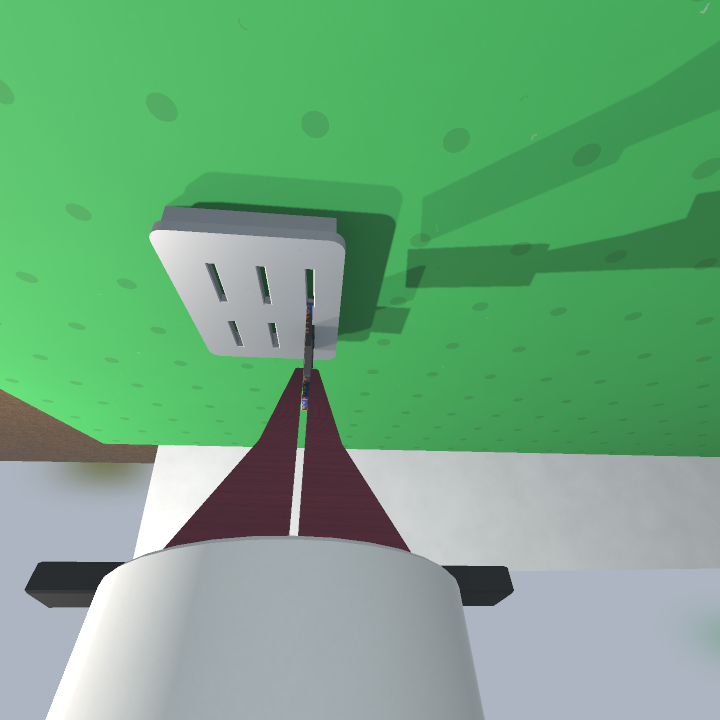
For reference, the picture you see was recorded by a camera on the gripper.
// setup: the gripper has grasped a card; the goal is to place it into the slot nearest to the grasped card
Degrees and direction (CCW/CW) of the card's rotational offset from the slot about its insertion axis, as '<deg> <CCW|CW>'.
3 CW

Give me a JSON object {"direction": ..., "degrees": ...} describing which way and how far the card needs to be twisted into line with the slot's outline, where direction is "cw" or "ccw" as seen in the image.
{"direction": "ccw", "degrees": 3}

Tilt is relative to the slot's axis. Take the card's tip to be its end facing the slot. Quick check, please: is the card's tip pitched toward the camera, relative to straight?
No

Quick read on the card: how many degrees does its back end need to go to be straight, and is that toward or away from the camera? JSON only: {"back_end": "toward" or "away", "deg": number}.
{"back_end": "away", "deg": 9}

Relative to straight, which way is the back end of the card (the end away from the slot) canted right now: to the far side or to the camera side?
Camera side

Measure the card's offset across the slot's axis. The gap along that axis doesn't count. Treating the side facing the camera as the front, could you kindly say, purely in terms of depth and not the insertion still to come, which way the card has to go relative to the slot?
Toward the front

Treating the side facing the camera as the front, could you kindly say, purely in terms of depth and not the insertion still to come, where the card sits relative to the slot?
Behind it

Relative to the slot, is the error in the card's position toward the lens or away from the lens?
Away from the lens
